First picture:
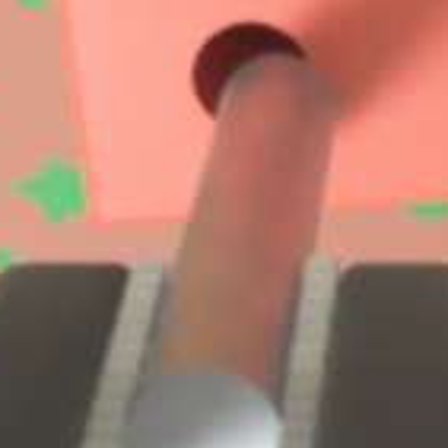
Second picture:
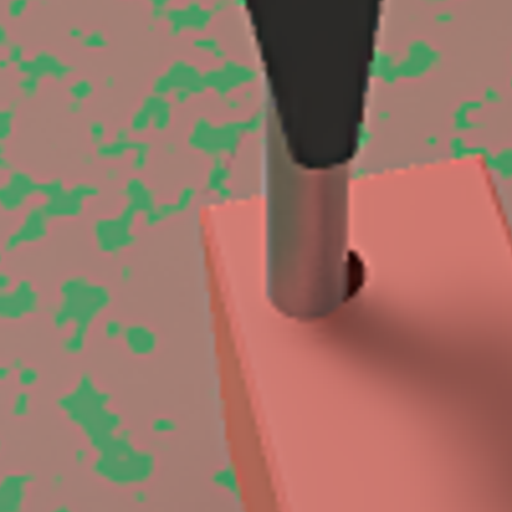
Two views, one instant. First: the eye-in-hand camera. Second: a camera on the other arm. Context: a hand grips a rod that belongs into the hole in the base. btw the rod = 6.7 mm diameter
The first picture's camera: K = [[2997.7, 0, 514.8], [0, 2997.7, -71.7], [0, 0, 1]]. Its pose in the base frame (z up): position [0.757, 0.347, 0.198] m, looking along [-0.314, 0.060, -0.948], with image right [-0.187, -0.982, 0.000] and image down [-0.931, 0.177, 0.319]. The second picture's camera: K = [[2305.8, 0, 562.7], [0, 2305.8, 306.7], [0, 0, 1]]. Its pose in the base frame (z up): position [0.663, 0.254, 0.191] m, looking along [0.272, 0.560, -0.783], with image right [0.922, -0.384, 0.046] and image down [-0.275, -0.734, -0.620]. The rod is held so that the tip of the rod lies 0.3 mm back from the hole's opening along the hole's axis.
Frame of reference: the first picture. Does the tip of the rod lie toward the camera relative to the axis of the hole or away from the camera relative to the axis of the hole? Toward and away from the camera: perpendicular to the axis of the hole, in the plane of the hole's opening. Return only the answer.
Away

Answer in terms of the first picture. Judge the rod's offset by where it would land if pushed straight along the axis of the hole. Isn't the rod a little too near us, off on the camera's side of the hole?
No

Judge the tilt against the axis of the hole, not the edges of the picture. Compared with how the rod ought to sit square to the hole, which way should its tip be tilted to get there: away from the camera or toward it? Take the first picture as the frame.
Toward it

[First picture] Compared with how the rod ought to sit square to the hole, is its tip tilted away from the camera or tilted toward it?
Away from the camera

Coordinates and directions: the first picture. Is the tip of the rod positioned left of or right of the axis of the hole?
Right
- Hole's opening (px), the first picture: [251, 78]
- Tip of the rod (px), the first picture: [279, 110]
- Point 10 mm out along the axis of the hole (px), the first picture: [236, 146]
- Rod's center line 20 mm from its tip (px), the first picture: [249, 241]
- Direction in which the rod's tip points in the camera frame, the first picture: [0.00, -0.27, 0.96]
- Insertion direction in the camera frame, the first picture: [0.00, -0.32, 0.95]
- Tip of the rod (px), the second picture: [306, 288]
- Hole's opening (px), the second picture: [325, 273]
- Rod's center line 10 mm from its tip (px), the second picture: [306, 210]
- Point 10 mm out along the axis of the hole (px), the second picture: [321, 196]
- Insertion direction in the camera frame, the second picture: [-0.05, 0.62, 0.78]
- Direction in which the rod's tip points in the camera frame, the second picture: [-0.09, 0.63, 0.77]
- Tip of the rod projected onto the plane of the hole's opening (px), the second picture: [306, 290]
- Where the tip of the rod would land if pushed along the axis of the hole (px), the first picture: [280, 108]
